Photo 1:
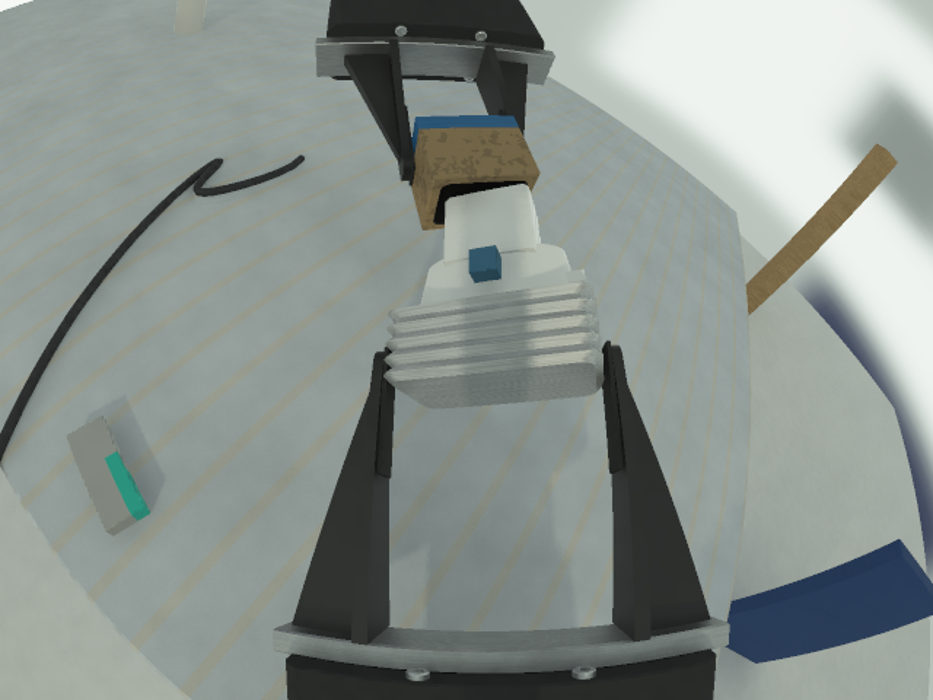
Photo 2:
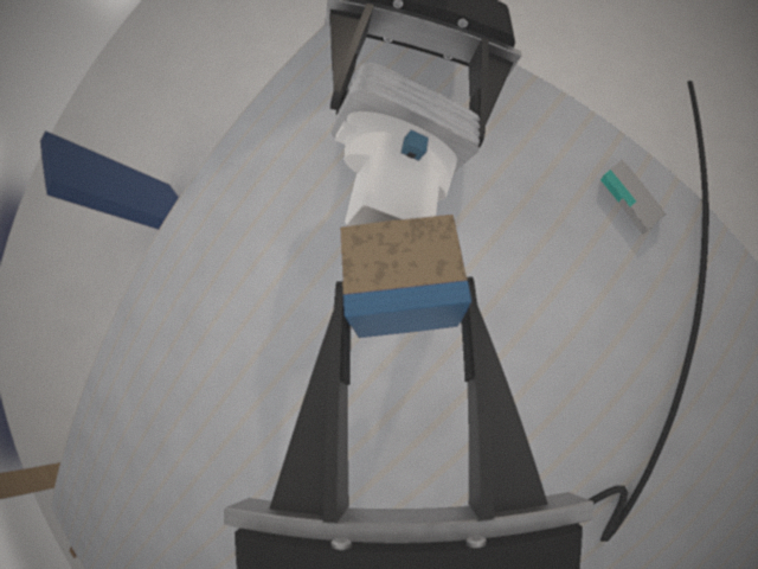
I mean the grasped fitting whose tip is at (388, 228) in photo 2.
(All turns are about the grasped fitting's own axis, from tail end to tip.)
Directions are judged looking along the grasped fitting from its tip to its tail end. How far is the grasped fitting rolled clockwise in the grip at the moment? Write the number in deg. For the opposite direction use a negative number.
13

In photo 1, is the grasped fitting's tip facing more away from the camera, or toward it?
away

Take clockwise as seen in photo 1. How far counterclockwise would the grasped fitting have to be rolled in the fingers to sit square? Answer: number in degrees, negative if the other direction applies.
-13
